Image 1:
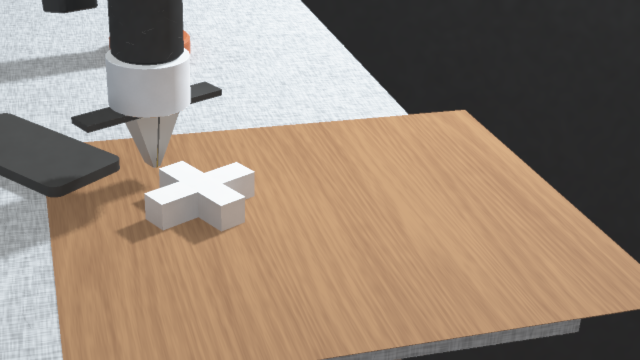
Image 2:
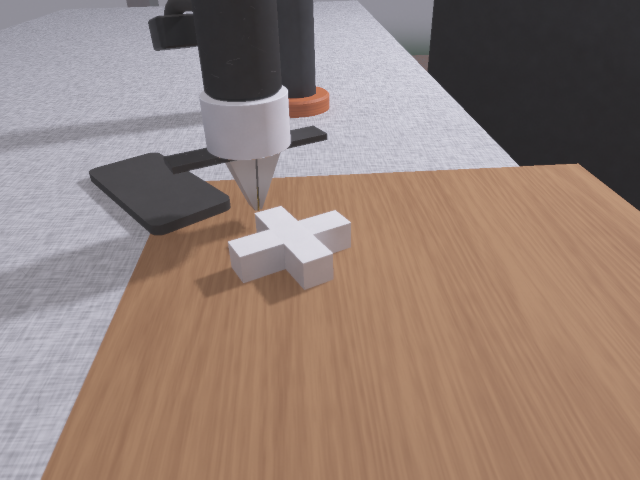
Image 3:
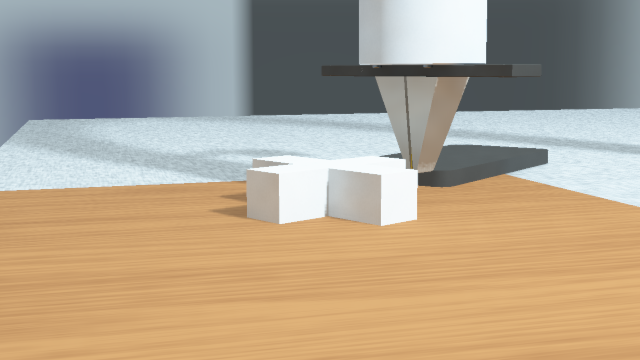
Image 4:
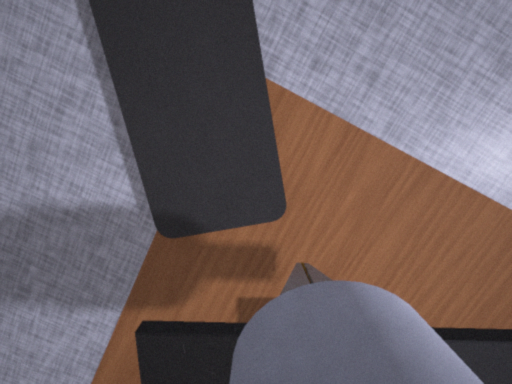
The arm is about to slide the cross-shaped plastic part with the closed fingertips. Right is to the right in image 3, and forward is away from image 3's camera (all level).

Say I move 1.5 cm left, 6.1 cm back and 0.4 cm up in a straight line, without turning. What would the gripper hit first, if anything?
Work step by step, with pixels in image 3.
Path of the gripper's tip: [420, 171] to [403, 179]
Height above the table: 1.3 cm to 1.7 cm
After 2.2 cm, a finger hits the cross-shaped plastic part at [396, 158].
Answer: The cross-shaped plastic part
